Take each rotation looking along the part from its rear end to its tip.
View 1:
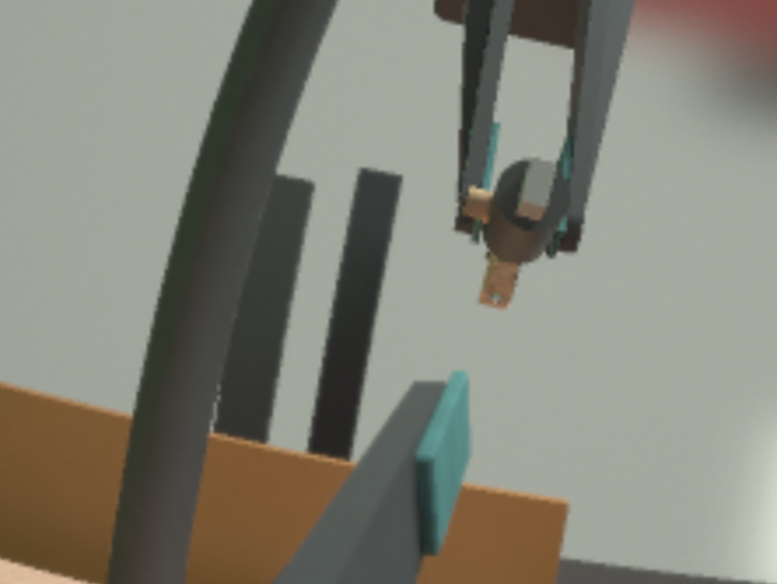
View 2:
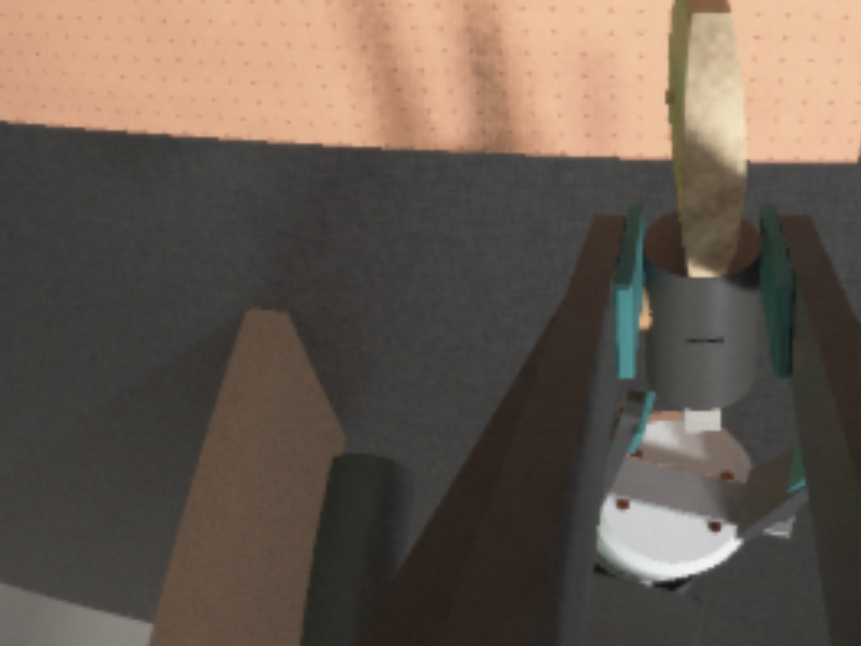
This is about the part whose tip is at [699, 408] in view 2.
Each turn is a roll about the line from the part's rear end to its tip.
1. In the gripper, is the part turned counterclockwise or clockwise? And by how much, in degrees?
counterclockwise, 5 deg
